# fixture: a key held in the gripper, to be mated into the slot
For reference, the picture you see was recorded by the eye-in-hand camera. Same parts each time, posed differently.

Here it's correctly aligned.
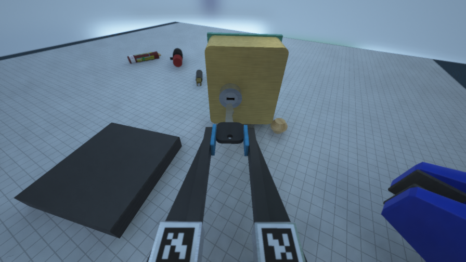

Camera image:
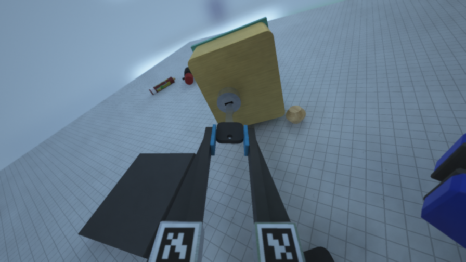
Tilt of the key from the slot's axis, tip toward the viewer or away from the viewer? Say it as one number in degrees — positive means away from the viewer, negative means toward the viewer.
0.0

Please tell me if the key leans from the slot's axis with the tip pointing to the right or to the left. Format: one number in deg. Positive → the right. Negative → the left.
0.0

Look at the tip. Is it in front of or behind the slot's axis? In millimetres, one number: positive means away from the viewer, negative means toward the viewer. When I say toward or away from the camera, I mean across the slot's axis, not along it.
+0.9

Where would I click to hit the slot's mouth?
(228, 103)

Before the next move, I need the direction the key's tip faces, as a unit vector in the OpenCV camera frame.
[0.00, -0.67, 0.74]

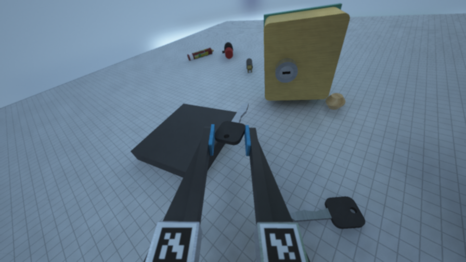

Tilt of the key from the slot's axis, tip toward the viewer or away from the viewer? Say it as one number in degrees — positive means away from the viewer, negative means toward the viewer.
-0.8

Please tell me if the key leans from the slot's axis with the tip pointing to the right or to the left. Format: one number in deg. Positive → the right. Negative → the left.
+12.9

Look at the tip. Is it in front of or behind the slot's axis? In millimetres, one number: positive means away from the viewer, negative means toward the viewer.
+7.1

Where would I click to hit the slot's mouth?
(286, 72)

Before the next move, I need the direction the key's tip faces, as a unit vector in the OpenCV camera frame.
[0.39, -0.66, 0.64]

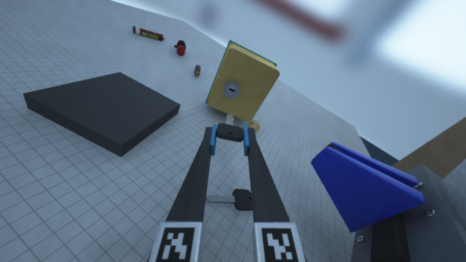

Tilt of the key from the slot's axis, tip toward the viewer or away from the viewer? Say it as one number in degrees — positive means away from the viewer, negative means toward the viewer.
+11.6

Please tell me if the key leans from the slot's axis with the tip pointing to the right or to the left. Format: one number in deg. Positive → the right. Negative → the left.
+0.5

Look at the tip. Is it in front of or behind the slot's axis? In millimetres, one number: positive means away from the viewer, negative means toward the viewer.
-1.7

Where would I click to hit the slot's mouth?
(232, 90)

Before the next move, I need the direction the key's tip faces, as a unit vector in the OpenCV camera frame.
[0.01, -0.42, 0.91]

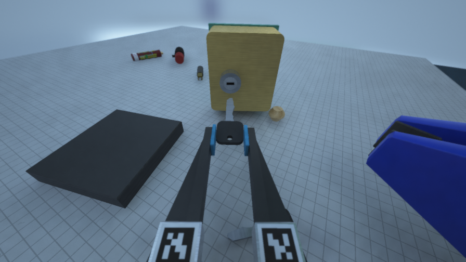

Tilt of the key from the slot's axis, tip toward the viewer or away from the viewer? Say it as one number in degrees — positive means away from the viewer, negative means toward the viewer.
-10.9

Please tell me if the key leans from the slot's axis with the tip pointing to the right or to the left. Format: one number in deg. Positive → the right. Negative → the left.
+0.8

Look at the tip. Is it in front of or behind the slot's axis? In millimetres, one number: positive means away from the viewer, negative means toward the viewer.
+1.4

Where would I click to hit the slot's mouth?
(230, 83)

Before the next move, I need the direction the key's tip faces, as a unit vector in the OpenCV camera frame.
[0.02, -0.78, 0.62]

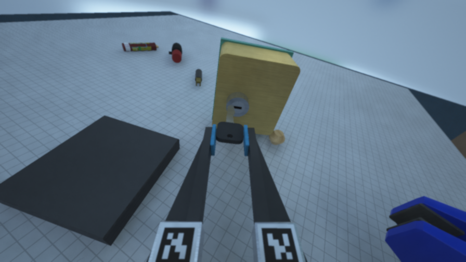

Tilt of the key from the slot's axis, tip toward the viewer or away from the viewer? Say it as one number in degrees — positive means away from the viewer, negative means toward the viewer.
+2.8

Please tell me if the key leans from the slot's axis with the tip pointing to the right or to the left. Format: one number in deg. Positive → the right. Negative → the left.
+1.9

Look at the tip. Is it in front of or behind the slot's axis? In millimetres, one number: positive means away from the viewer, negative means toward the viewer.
-4.4

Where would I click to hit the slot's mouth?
(237, 107)

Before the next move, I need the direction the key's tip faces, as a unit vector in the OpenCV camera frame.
[0.03, -0.64, 0.77]

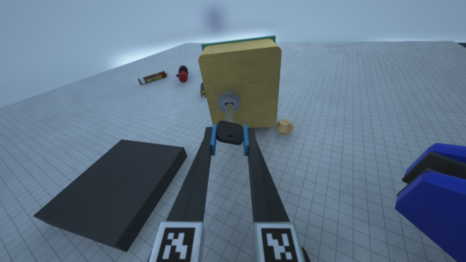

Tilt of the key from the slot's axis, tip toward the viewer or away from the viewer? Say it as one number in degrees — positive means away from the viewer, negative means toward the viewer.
-3.7

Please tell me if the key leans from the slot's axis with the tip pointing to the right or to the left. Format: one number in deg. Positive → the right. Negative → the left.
-0.7

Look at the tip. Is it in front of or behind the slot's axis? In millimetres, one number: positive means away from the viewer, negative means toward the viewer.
-3.1

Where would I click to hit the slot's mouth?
(229, 104)

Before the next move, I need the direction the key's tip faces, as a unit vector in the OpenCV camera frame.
[0.00, -0.67, 0.74]

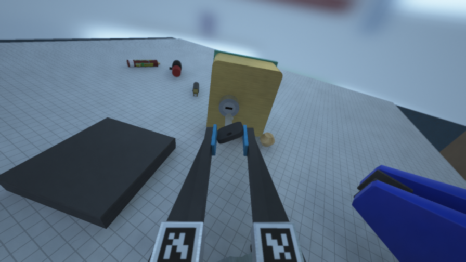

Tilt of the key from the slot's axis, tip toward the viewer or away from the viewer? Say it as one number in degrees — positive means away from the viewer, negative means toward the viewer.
+9.5

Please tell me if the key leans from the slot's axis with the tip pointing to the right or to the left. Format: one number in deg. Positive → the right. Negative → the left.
-0.6

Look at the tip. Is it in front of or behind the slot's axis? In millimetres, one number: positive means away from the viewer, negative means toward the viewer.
-4.5

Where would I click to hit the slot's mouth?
(228, 108)

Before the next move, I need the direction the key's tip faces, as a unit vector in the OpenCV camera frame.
[-0.03, -0.44, 0.90]
